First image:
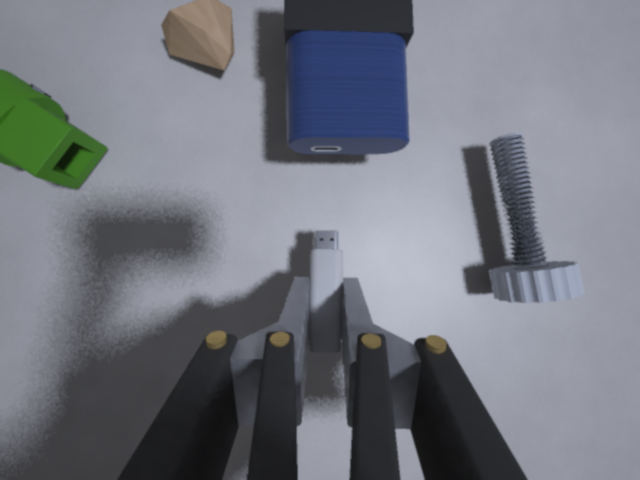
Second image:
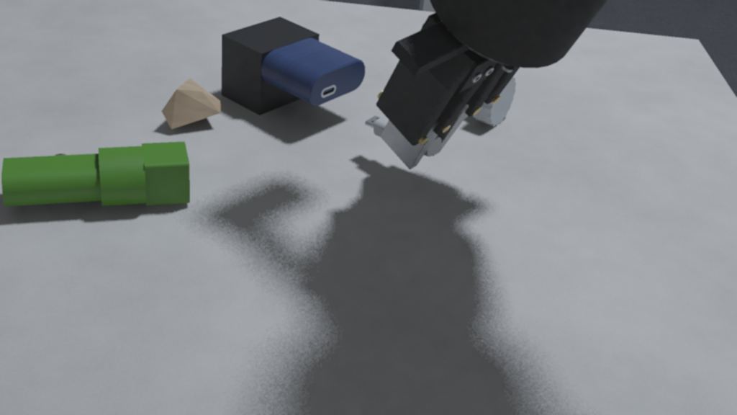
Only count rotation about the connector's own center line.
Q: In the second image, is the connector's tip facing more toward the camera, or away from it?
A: Away

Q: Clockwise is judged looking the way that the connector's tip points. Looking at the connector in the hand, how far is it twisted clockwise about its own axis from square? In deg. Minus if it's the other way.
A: -2
